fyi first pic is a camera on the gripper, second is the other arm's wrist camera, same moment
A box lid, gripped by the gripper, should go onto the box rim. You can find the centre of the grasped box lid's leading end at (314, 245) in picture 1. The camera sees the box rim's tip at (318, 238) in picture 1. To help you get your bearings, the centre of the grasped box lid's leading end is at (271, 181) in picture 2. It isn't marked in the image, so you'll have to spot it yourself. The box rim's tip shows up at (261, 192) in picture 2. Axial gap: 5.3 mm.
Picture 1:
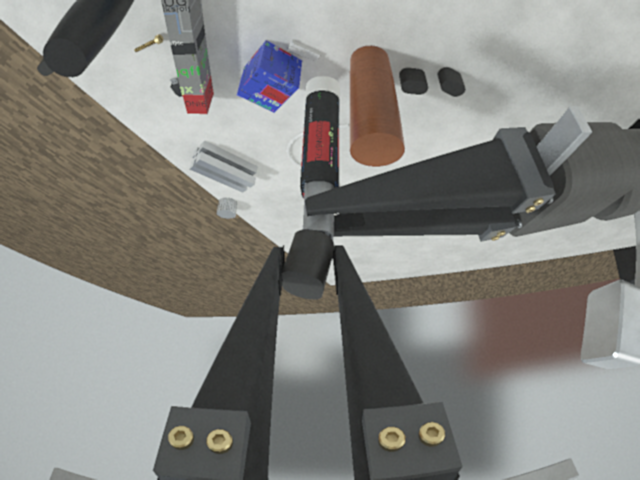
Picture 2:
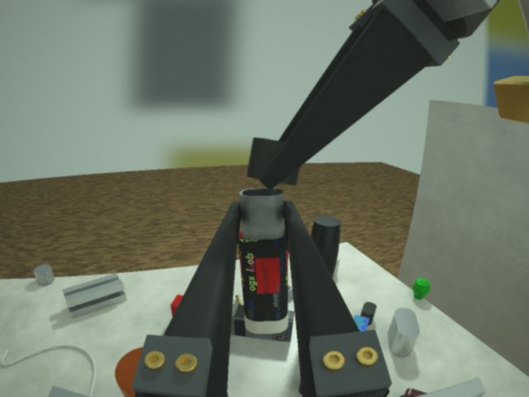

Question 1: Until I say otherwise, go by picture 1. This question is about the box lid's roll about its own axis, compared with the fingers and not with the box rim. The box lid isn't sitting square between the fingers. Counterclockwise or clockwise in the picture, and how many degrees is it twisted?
Clockwise, 2.0°

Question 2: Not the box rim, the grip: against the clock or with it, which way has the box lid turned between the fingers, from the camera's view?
with

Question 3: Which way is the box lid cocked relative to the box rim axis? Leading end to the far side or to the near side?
far side

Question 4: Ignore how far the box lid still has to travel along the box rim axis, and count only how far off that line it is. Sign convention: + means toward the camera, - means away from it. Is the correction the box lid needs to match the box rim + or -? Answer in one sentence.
The correction is -.

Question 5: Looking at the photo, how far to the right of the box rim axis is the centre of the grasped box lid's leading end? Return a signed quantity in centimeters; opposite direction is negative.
-0.18

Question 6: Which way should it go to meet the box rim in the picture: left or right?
Right

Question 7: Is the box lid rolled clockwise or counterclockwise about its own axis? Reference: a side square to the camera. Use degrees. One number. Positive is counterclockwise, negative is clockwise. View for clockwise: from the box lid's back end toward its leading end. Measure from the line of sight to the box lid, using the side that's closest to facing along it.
+6.9
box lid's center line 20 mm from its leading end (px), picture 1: (302, 286)
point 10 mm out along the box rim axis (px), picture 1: (317, 259)
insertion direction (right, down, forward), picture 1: [0.02, -0.94, 0.33]
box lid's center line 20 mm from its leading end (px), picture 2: (278, 142)
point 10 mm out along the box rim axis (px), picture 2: (260, 173)
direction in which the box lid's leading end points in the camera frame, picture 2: [-0.18, 0.98, 0.09]
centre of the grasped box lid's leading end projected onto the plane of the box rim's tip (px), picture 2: (271, 190)
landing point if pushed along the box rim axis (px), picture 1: (314, 234)

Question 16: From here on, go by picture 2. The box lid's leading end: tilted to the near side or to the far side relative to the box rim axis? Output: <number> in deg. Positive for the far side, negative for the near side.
-12.3

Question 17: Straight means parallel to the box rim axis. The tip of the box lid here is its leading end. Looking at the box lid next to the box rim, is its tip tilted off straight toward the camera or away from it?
Its tip is tilted off toward the camera.
